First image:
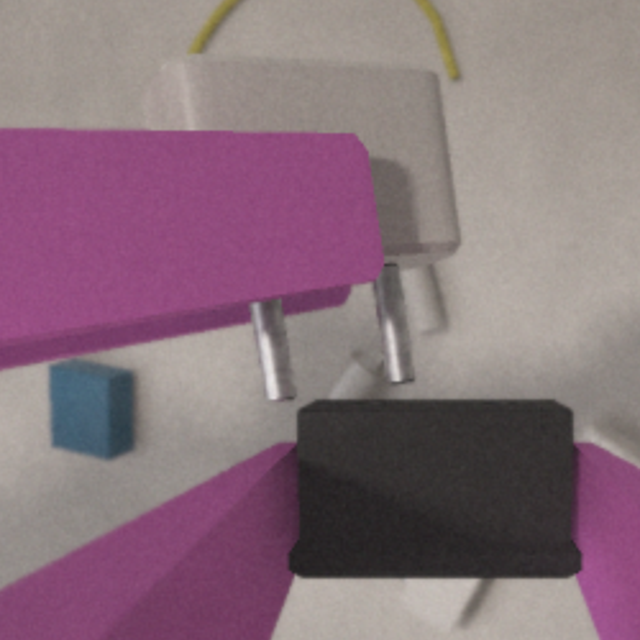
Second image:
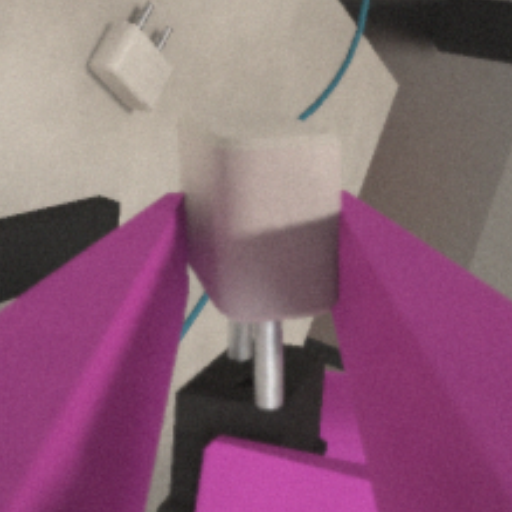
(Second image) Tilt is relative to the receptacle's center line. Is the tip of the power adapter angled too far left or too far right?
Too far right
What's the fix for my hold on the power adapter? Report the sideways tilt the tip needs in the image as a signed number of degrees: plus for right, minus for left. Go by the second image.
-5°
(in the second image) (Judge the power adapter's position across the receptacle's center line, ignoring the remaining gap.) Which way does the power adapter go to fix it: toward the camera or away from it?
Away from the camera, 13 mm.
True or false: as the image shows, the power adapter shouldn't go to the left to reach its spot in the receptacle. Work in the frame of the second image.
True
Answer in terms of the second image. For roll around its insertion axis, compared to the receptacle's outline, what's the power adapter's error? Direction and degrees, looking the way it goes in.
Counterclockwise 29°
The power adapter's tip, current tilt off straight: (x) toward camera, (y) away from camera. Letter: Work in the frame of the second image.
y
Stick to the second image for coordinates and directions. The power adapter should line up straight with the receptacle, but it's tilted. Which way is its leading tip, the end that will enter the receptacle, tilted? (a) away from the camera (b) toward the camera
a
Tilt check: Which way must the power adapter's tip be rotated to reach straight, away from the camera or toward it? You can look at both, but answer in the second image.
The tip must be rotated 7° toward the camera.
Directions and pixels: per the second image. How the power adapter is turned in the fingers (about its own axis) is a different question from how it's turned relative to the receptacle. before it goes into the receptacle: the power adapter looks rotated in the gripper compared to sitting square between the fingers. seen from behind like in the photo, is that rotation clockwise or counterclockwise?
counterclockwise
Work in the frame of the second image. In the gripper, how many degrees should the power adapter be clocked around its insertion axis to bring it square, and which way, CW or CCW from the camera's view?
14° CW
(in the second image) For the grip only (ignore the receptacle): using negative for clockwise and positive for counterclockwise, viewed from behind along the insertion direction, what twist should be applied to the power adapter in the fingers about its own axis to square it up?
-14°
